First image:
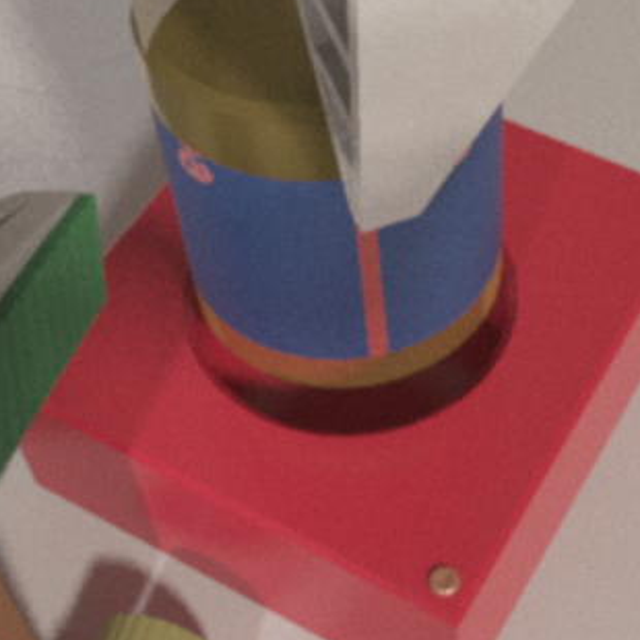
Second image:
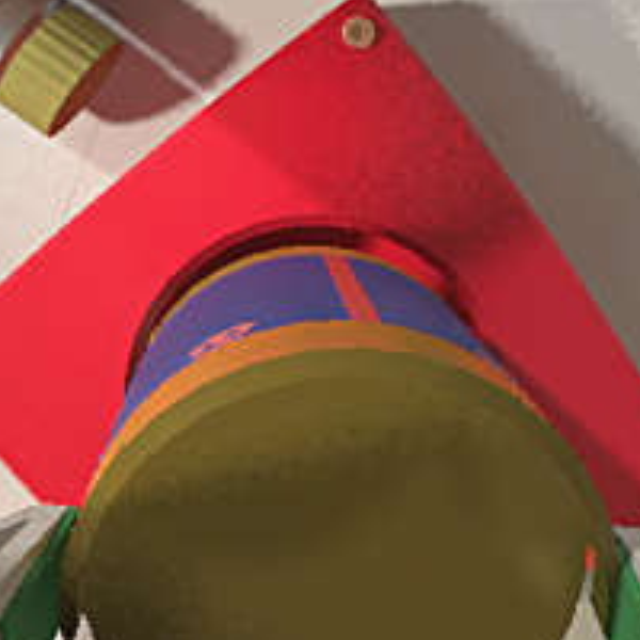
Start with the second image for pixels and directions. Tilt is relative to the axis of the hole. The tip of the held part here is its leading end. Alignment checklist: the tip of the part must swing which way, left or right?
right
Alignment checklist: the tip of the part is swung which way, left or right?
left
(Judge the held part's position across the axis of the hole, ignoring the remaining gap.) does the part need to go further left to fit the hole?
no
